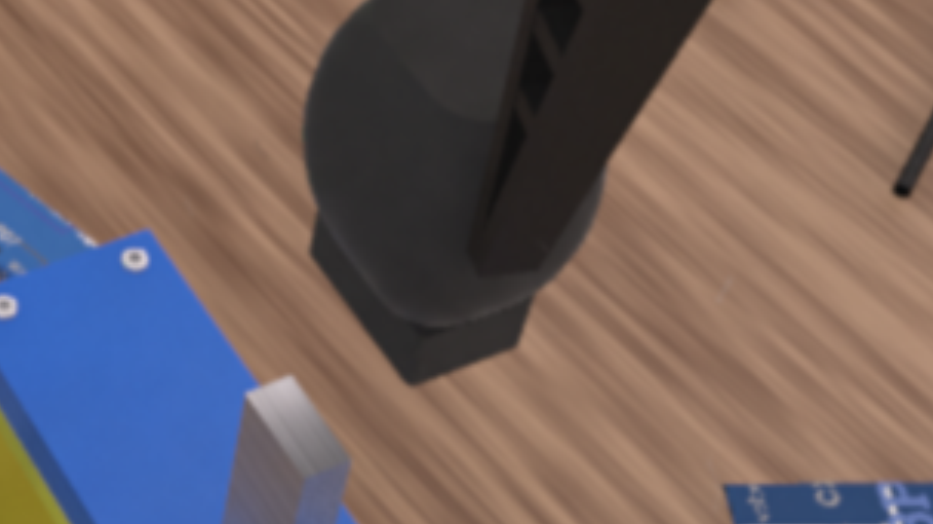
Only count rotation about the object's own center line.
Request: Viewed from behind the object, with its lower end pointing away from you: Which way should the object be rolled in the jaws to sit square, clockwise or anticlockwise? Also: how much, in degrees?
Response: clockwise, 16°
